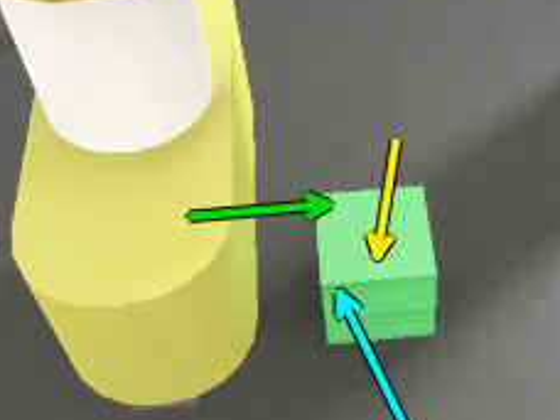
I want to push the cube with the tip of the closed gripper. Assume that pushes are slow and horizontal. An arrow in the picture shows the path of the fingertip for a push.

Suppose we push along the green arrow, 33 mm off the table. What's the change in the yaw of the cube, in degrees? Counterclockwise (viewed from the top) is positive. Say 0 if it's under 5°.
-12

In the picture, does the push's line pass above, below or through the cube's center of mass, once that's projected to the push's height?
Above it

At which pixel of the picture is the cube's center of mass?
(375, 265)

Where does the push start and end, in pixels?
From (191, 216) to (328, 204)
